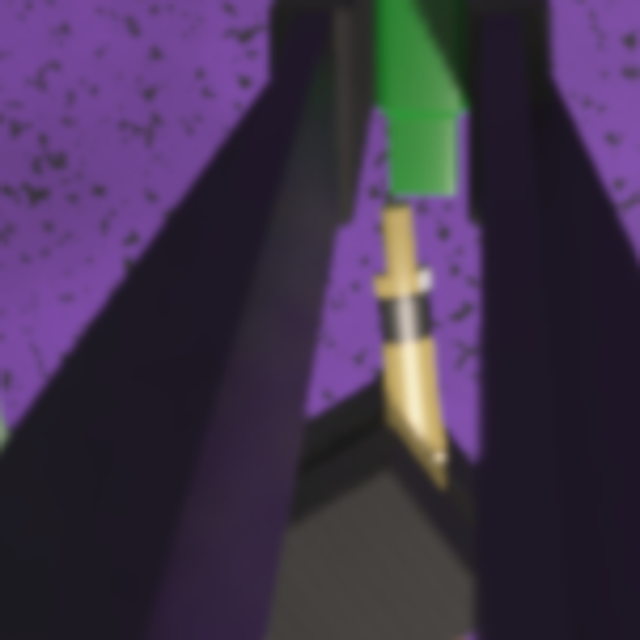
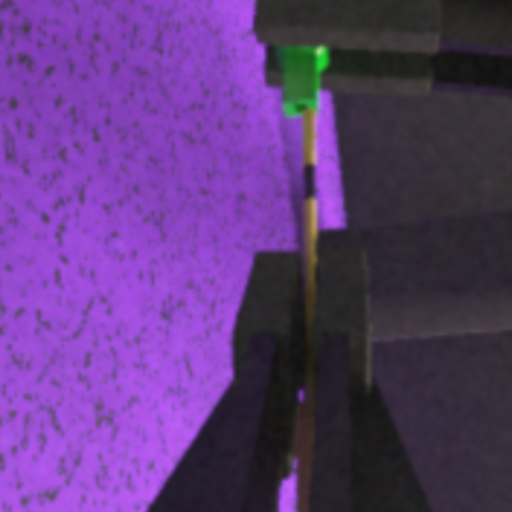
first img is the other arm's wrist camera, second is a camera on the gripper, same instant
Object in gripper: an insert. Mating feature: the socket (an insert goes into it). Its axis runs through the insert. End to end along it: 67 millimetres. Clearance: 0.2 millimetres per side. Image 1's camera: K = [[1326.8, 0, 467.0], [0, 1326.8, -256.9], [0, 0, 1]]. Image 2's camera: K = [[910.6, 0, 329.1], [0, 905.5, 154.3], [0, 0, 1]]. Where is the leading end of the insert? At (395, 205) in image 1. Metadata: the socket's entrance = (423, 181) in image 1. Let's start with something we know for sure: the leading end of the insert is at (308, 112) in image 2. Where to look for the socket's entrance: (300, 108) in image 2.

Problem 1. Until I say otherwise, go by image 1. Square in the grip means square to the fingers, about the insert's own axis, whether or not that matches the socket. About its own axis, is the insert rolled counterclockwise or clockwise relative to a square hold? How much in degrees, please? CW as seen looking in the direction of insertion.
Unclear from this view: probably between 22.0 degrees clockwise and 12.0 degrees counterclockwise. A closer look or another angle would help.
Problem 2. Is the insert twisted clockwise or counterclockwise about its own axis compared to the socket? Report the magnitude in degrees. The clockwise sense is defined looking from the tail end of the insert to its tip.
Unclear from this view: probably between 16.0 degrees clockwise and 18.0 degrees counterclockwise. I'd look again from closer, or from another side.
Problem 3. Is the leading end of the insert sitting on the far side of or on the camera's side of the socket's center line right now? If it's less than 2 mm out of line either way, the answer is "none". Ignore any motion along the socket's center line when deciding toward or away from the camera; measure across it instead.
none
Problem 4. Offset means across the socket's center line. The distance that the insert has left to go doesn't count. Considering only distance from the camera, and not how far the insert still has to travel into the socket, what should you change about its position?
Move it farther from the camera
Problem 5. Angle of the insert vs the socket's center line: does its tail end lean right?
yes
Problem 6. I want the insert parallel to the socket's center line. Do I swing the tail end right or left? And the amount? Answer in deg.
left, 4.5 degrees
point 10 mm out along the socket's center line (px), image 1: (423, 263)
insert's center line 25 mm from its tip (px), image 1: (413, 411)
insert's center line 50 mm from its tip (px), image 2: (311, 410)
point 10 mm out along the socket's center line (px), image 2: (300, 160)
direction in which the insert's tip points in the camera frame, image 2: [-0.01, -0.96, 0.28]
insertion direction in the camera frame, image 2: [0.00, -0.93, 0.35]
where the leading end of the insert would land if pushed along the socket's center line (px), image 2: (308, 101)
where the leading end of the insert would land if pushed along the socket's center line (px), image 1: (395, 187)
